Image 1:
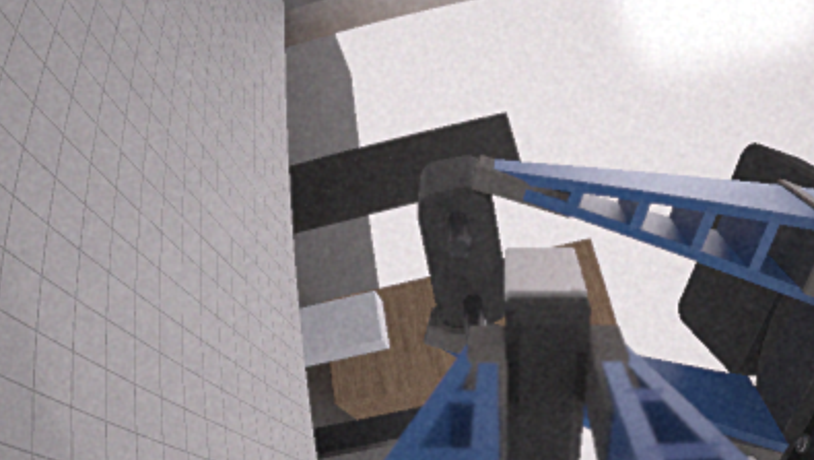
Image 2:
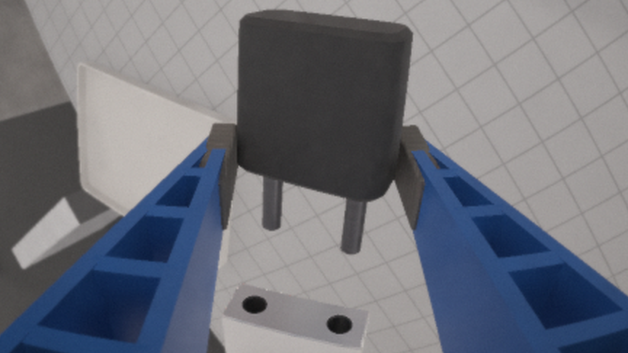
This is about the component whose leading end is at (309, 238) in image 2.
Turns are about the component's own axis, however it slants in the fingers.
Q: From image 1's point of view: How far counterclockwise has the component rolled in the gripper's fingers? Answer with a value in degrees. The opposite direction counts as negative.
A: 26
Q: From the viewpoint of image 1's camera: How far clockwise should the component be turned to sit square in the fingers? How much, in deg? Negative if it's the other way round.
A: 26
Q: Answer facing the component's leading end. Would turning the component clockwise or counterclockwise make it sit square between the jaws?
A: Clockwise
